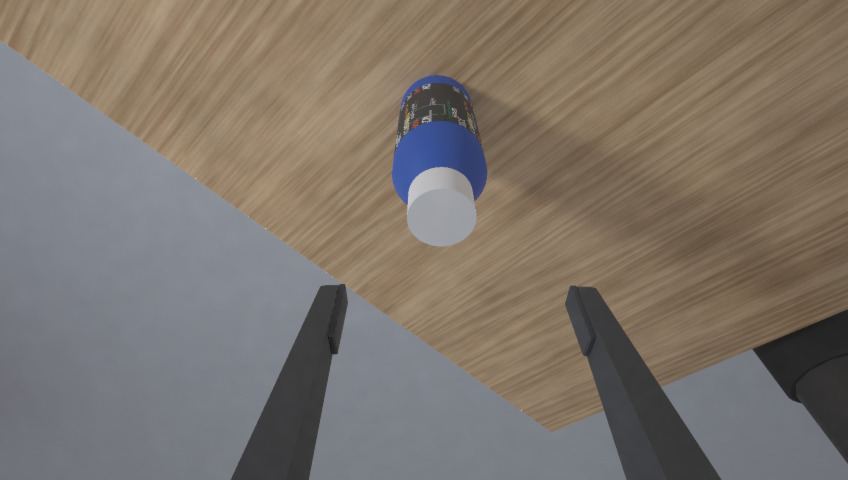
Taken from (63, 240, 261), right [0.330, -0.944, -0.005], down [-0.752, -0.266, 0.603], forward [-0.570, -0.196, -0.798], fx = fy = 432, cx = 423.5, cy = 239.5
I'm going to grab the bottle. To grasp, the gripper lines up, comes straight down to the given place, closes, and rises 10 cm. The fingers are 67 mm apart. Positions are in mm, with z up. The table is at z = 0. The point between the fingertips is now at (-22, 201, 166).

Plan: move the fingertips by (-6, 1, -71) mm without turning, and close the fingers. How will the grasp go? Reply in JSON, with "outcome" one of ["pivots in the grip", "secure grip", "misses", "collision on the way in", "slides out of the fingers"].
{"outcome": "secure grip"}

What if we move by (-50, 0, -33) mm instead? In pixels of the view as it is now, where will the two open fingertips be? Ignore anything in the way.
(331, 319) and (487, 320)

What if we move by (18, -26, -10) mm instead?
(446, 249) and (662, 251)

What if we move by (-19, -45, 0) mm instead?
(460, 361) and (652, 362)

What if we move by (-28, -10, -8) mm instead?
(359, 335) and (544, 336)
